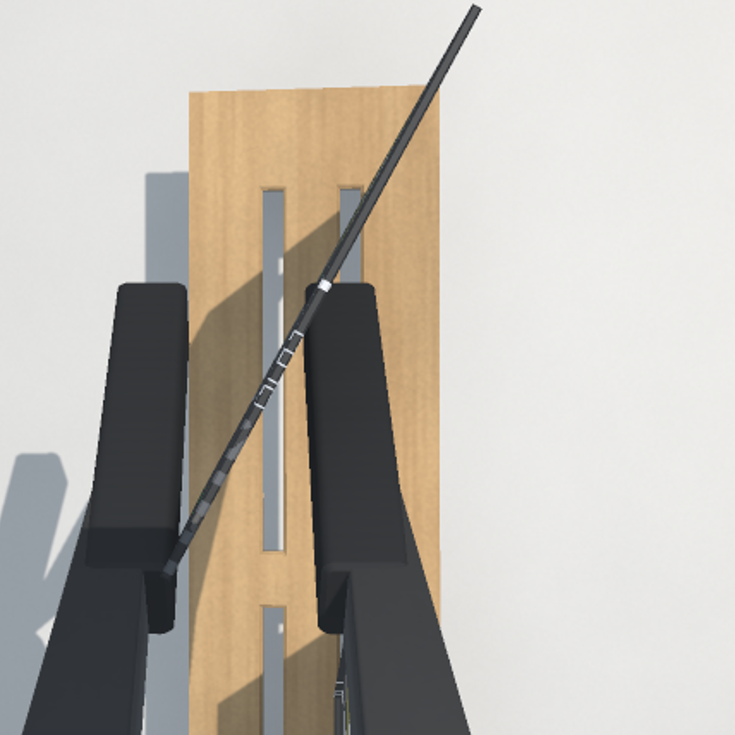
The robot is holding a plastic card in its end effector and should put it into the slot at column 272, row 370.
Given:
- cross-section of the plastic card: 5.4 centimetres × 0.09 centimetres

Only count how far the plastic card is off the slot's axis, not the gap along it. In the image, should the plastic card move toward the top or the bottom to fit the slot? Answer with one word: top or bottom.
bottom
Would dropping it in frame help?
Yes
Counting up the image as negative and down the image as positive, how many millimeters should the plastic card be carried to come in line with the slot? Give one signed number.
+4.1 mm
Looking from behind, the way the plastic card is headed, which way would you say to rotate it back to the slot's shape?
Counterclockwise.
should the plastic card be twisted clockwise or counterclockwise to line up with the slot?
counterclockwise
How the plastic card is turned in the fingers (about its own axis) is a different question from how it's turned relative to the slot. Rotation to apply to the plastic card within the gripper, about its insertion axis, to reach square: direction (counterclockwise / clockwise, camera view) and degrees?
counterclockwise, 29°
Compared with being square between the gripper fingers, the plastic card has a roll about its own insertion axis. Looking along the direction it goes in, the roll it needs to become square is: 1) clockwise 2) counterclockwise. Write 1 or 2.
2
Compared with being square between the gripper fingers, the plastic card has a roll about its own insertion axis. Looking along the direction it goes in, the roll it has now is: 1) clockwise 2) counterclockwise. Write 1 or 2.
1
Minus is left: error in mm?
2.5 mm
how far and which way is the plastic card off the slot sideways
2.5 mm right
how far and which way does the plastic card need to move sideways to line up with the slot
2.5 mm left
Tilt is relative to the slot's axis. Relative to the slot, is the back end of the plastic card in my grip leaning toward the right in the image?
Yes
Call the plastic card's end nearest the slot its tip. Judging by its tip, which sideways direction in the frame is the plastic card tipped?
Left
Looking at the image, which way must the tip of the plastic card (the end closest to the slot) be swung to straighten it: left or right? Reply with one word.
right
